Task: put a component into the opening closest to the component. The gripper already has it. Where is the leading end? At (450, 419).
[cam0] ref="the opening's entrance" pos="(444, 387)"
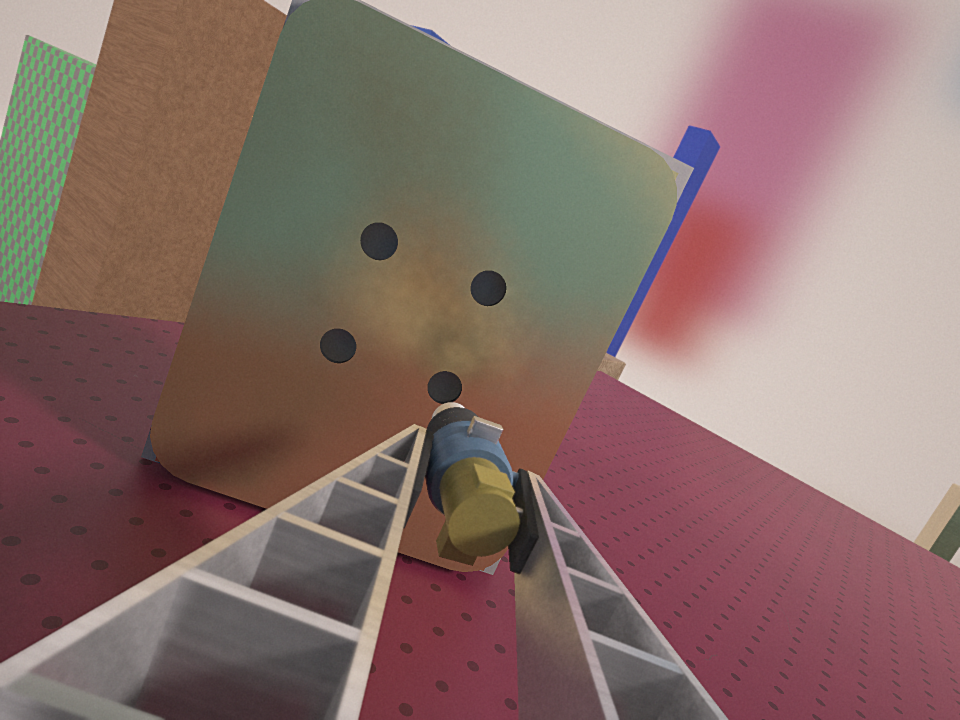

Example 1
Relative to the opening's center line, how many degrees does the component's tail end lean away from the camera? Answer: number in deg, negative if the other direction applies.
+3
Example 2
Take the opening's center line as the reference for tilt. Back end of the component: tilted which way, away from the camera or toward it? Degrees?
Away from the camera, 3°
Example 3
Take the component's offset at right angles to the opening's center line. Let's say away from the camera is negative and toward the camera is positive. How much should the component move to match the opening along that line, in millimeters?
+1 mm
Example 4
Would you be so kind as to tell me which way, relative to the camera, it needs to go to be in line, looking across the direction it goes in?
Toward the camera
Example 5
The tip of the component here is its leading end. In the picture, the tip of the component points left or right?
left
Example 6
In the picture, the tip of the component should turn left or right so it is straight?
right
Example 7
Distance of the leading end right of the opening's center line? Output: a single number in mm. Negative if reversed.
+1
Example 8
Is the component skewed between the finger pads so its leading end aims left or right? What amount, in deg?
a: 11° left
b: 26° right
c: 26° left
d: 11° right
a
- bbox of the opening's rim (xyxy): [427, 371, 462, 404]
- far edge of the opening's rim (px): (446, 404)
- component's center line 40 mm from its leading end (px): (475, 499)
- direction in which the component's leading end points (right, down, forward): [-0.18, -0.29, 0.94]
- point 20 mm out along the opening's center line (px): (446, 410)
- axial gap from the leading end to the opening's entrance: 23 mm
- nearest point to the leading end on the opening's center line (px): (446, 414)
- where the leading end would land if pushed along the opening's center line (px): (447, 392)
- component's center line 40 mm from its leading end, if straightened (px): (456, 493)
